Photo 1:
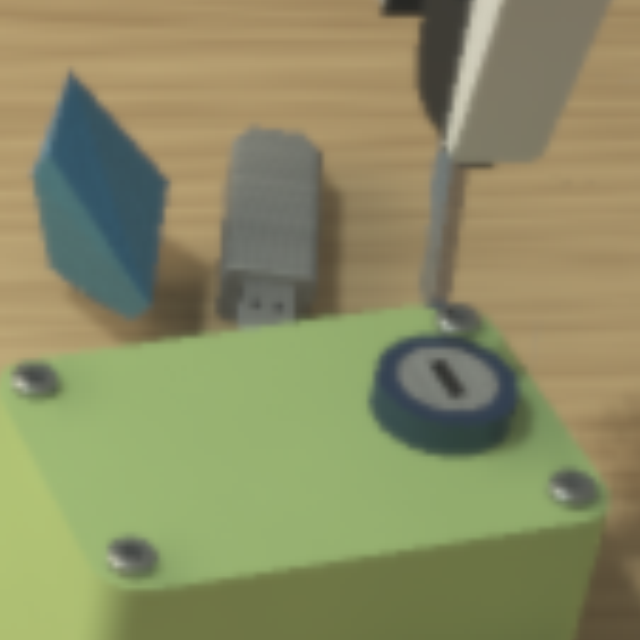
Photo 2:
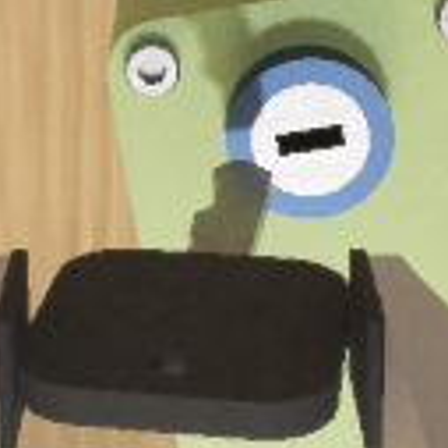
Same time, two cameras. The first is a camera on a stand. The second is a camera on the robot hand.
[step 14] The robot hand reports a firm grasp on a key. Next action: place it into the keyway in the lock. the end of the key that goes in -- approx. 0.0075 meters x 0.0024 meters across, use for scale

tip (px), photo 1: [431, 304]
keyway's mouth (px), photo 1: [447, 378]
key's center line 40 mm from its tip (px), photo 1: [465, 41]
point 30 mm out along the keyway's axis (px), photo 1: [488, 203]
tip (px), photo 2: [242, 170]
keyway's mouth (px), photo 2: [310, 140]
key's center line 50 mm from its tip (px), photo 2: [170, 394]
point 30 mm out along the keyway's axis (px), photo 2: [334, 244]
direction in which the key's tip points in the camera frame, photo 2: [0.19, -0.27, 0.94]
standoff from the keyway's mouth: 6 mm
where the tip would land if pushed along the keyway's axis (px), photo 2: [239, 150]
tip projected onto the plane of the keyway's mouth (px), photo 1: [423, 341]
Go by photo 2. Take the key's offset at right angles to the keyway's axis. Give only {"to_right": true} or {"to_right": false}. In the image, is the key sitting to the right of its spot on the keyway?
{"to_right": false}
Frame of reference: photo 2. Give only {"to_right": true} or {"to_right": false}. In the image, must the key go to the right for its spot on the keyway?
{"to_right": true}
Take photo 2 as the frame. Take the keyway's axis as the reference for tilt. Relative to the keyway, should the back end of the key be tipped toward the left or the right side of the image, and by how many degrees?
Toward the right side, 9 degrees
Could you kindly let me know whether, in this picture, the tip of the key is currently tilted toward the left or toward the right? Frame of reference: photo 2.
The tip is tilted toward the right.
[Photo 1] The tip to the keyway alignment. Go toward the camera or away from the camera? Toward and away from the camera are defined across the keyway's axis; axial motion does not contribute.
toward
